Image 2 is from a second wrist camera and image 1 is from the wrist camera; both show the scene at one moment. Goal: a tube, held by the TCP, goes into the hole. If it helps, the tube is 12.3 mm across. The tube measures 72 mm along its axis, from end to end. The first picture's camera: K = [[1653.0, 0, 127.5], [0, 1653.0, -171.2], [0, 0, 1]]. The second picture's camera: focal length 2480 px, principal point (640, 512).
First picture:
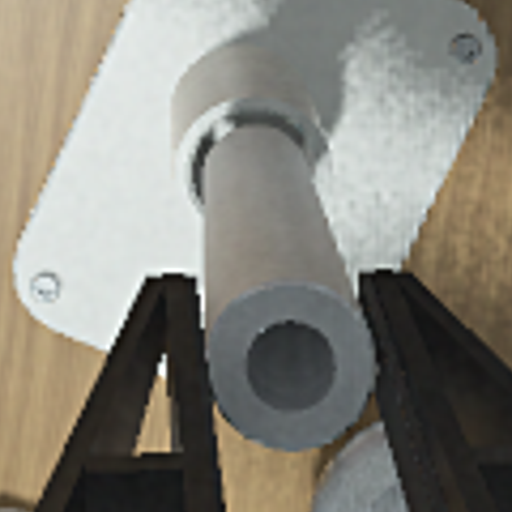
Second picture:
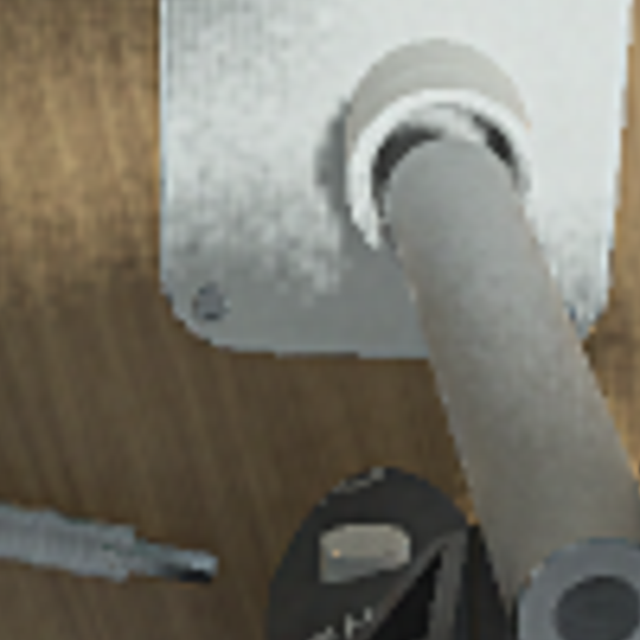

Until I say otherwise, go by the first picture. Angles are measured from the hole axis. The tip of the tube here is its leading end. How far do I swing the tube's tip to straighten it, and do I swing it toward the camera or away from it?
10°, toward the camera

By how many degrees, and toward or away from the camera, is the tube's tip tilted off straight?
10 degrees, away from the camera.
